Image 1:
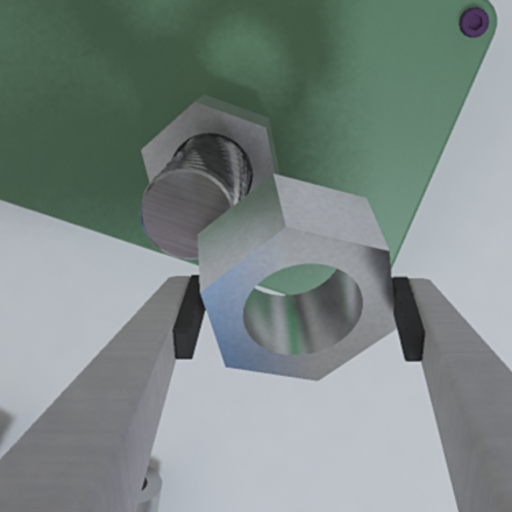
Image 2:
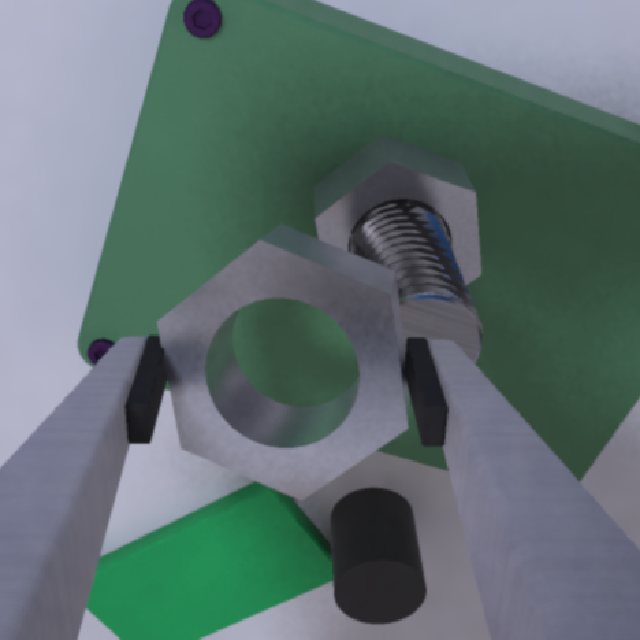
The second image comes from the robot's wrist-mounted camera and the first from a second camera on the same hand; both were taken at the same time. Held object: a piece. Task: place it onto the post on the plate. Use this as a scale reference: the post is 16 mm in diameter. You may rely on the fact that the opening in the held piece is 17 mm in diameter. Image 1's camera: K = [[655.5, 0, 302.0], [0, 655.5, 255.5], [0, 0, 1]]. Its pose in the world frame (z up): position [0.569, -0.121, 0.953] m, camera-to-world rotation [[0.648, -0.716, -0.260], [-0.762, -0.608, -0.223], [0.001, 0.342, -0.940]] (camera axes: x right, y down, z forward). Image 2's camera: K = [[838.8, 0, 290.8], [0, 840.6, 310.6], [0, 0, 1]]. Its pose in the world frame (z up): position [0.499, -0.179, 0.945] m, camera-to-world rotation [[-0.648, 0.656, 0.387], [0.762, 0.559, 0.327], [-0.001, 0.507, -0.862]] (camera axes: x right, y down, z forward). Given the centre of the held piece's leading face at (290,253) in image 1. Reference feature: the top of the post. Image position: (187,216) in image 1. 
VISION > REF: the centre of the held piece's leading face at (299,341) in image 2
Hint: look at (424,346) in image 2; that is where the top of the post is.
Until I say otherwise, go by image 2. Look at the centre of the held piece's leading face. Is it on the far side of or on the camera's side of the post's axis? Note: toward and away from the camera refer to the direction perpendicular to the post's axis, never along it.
camera's side
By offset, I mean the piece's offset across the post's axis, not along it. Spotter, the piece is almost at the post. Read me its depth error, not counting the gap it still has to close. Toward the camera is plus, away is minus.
+6.9 mm
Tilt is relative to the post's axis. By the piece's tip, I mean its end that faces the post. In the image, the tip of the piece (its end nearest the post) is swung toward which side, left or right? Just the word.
right
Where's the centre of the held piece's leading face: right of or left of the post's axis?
left
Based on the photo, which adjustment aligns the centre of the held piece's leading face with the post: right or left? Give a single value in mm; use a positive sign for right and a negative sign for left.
15.7
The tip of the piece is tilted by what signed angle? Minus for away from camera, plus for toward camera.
-18.4°
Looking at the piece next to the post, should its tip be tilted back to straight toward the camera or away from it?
Its tip should be tilted back toward the camera.
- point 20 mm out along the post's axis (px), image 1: (162,259)
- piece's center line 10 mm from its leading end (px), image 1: (299,295)
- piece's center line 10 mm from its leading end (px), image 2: (286,365)
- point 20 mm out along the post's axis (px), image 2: (448,443)
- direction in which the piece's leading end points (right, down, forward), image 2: [0.15, -0.23, 0.96]
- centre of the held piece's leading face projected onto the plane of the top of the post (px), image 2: (299,317)
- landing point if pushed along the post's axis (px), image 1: (290,241)
